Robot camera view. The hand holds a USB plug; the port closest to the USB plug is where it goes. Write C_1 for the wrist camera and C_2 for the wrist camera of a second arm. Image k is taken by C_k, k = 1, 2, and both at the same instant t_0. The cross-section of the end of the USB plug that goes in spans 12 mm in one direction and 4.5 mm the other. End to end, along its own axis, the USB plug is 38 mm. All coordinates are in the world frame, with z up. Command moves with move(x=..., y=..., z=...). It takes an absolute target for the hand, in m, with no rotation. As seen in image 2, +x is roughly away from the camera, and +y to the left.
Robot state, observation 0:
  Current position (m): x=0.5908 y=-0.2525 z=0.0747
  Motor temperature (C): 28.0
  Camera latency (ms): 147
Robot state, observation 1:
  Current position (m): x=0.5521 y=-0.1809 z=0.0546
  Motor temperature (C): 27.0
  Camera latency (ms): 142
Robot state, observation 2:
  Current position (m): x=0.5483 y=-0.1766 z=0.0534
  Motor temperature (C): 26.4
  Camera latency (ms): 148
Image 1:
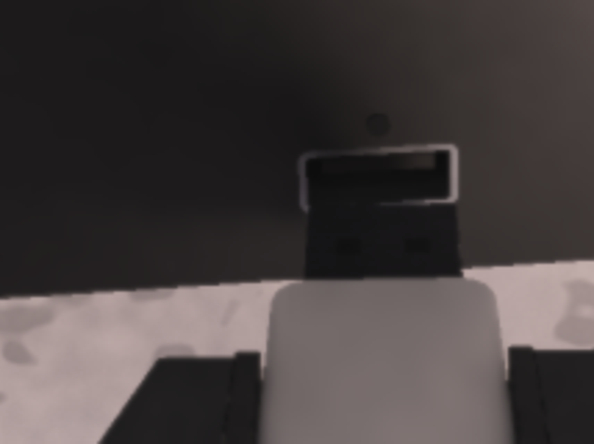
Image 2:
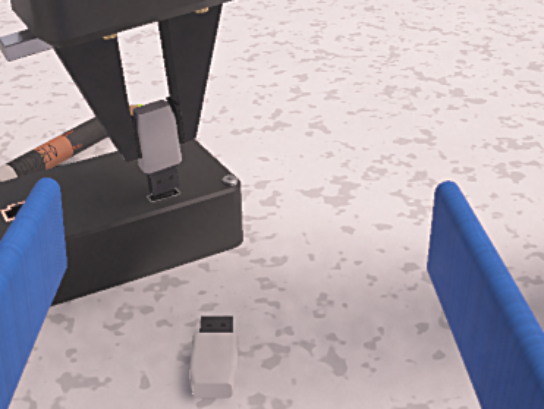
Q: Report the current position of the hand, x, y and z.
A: x=0.5483 y=-0.1766 z=0.0534
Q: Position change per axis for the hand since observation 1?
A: x=-0.0038 y=0.0043 z=-0.0012
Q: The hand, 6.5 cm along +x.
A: move(x=0.6133, y=-0.1766, z=0.0534)
